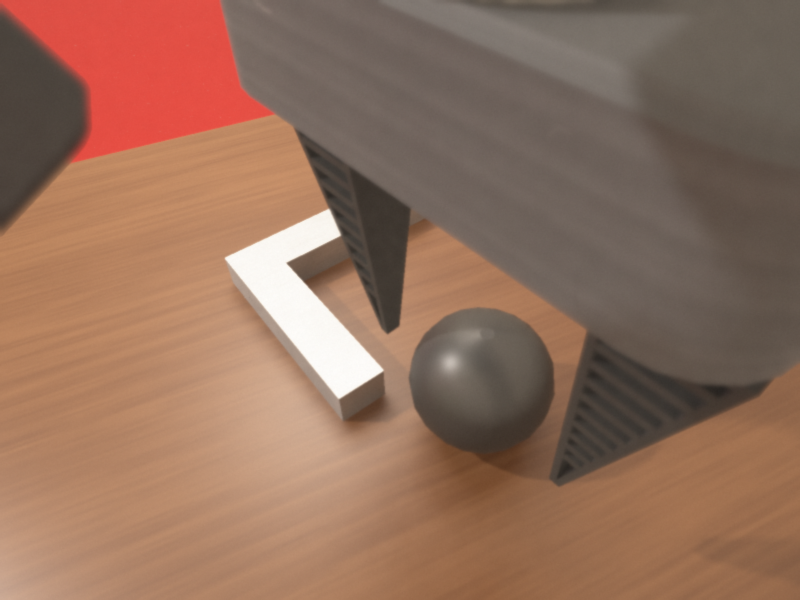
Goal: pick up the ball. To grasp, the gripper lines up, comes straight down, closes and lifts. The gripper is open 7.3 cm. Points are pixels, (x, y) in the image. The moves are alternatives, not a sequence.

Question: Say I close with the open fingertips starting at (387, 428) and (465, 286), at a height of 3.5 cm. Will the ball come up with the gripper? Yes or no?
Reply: No

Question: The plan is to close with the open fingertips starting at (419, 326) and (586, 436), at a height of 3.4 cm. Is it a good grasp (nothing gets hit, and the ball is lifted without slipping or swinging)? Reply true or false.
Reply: true

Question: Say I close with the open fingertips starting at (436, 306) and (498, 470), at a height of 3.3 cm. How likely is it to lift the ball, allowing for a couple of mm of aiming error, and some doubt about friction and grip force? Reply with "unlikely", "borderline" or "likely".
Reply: borderline

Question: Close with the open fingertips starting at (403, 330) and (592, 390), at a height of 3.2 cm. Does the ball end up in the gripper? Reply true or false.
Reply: true
